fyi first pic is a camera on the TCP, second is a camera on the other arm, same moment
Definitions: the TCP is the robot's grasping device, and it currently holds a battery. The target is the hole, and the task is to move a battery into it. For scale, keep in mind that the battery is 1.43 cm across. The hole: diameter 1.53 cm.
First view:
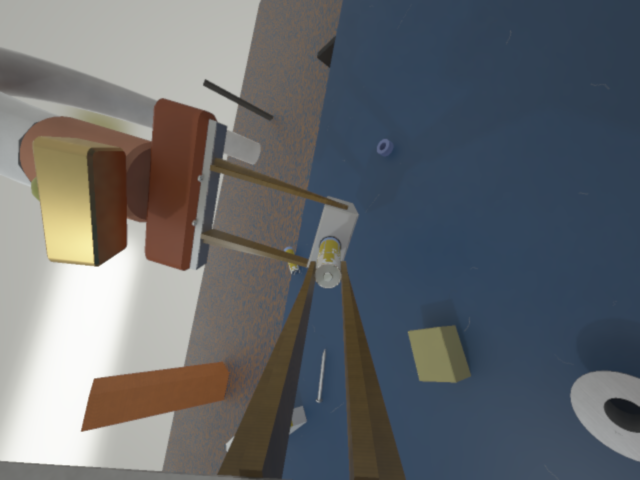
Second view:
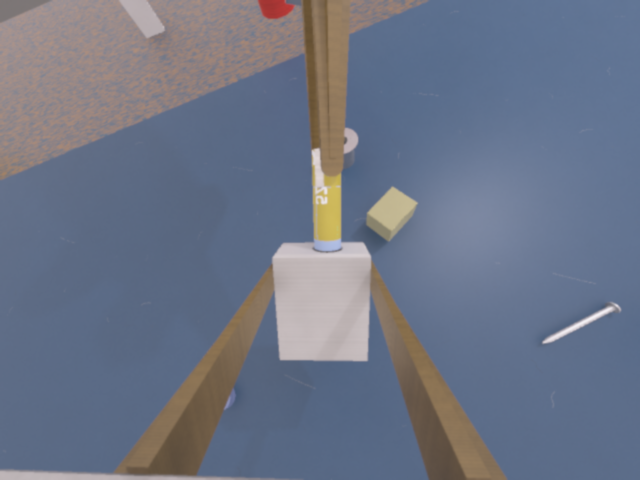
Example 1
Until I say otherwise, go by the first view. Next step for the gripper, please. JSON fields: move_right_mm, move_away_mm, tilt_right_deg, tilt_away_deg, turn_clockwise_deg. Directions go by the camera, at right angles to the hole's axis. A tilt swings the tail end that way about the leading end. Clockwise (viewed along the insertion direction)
{"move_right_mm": 0.0, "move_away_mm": 0.0, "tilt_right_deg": 0, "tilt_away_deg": 0, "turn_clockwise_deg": 0}
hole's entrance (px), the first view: (330, 246)
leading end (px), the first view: (330, 246)
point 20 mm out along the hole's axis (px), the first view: (329, 256)
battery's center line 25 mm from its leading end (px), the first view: (329, 259)
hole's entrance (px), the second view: (327, 248)
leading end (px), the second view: (327, 247)
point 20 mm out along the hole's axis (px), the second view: (327, 211)
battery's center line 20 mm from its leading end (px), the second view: (327, 210)
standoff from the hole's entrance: 0.2 mm
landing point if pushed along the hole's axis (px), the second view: (327, 248)
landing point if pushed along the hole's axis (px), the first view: (330, 246)
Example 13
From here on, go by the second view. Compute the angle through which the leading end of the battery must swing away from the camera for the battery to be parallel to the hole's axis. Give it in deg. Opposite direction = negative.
0
